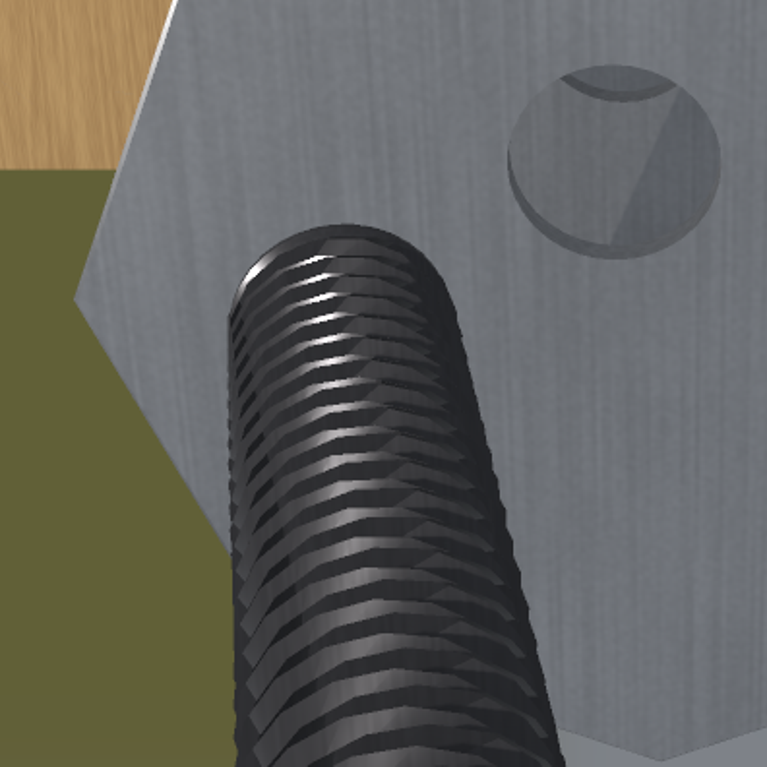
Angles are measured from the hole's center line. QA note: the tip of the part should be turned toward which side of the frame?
Right
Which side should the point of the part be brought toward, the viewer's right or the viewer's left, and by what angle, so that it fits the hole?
The viewer's right, 11°
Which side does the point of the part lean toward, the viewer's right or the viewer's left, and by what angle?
The viewer's left, 11°
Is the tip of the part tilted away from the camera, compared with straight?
Yes
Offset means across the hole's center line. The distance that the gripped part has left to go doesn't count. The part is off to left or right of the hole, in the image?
Left
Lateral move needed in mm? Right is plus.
18.2 mm
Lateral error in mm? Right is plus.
-18.2 mm
